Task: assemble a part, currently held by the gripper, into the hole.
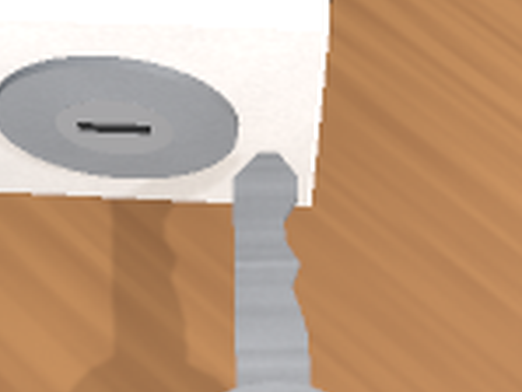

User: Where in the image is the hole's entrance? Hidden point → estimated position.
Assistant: (114, 128)
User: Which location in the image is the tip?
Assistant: (267, 156)
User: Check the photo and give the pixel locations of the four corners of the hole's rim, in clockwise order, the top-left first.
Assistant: (77, 122), (149, 125), (151, 134), (80, 131)
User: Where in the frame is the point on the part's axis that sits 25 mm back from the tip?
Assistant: (272, 358)
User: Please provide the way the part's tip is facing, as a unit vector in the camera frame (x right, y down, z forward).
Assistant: [-0.01, -0.94, 0.33]
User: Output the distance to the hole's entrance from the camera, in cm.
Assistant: 13.2 cm
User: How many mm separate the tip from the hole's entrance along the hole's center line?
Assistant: 1.2 mm
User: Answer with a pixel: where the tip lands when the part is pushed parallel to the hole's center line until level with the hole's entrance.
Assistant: (268, 147)
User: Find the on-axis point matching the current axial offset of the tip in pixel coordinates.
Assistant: (113, 137)
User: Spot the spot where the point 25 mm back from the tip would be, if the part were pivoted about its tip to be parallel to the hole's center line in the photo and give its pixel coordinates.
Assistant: (255, 354)
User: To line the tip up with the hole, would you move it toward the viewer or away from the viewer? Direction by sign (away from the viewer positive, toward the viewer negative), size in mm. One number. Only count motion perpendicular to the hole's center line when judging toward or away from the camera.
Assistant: -1.5
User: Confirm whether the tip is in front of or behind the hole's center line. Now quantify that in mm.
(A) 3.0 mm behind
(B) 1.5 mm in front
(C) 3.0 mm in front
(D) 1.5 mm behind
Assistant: D
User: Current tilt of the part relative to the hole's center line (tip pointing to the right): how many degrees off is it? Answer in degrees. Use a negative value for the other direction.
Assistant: -4.7
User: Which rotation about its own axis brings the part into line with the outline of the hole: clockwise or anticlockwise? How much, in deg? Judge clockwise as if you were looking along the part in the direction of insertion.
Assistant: 0.0°
